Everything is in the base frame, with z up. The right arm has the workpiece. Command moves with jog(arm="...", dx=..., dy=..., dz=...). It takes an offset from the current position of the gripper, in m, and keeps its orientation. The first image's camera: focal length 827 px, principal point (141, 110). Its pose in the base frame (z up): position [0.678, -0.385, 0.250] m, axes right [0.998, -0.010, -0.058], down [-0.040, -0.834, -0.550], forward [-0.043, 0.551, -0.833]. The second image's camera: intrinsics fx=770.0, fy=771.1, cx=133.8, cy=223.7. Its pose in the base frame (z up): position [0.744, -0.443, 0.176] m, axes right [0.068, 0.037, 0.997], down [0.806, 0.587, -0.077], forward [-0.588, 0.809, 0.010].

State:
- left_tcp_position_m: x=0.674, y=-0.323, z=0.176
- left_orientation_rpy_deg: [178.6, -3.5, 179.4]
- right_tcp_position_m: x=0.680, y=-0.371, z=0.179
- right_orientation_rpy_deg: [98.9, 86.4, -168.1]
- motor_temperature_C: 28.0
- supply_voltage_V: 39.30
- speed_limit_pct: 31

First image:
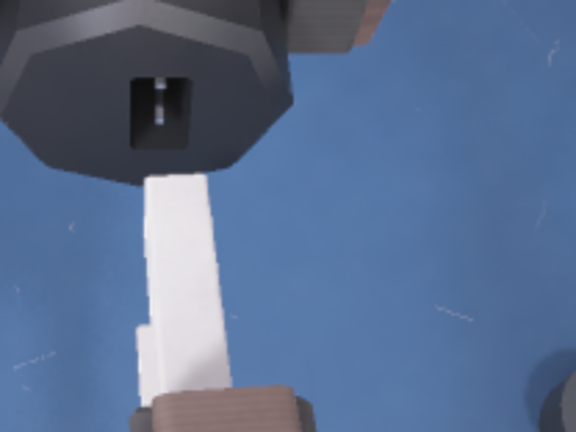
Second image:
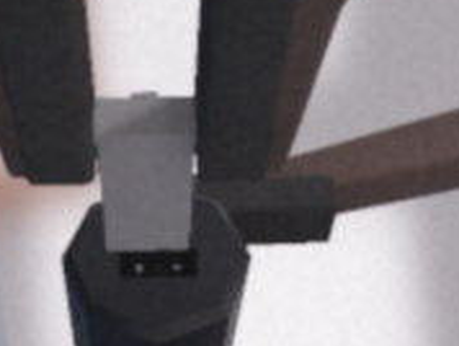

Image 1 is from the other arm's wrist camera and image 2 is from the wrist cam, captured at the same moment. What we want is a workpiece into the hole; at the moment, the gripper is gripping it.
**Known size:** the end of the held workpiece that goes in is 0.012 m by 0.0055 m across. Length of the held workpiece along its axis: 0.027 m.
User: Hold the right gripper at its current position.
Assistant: jog(arm="right", dx=0.000, dy=0.000, dz=0.000)
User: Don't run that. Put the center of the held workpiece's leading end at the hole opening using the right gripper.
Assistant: jog(arm="right", dx=-0.001, dy=0.009, dz=0.002)
